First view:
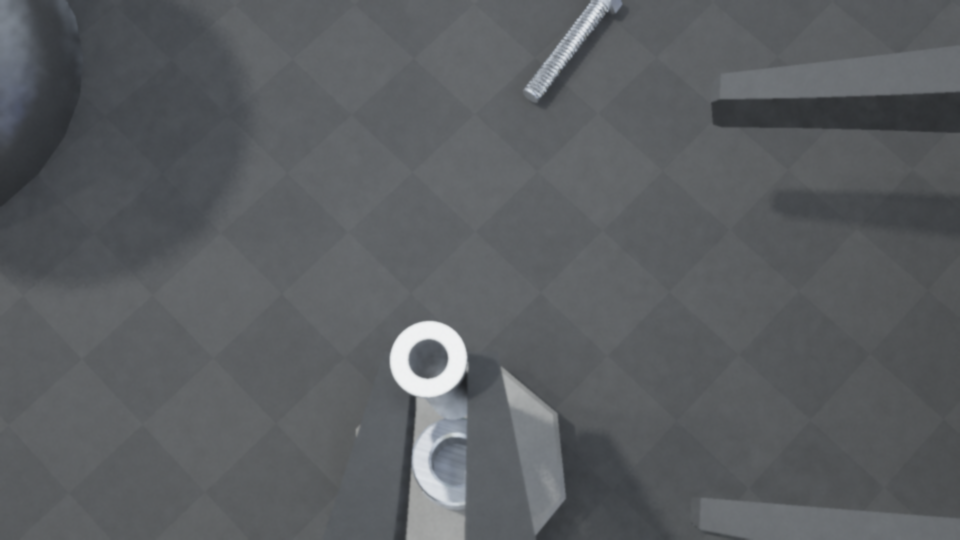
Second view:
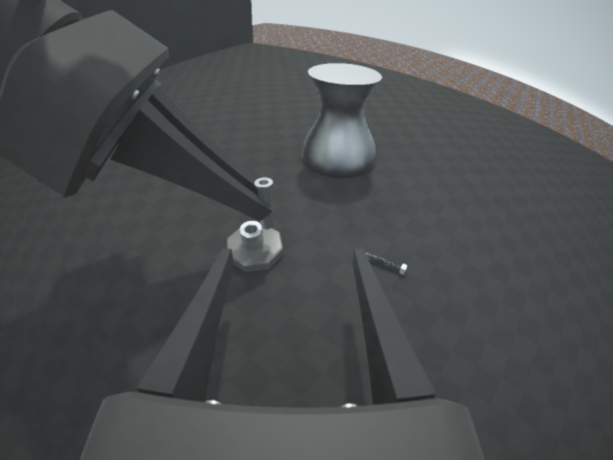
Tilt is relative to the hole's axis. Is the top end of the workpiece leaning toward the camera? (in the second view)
No

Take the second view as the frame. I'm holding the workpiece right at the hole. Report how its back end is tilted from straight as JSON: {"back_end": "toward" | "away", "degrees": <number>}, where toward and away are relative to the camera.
{"back_end": "away", "degrees": 5}

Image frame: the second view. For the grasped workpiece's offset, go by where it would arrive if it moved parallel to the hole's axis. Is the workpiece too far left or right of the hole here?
right
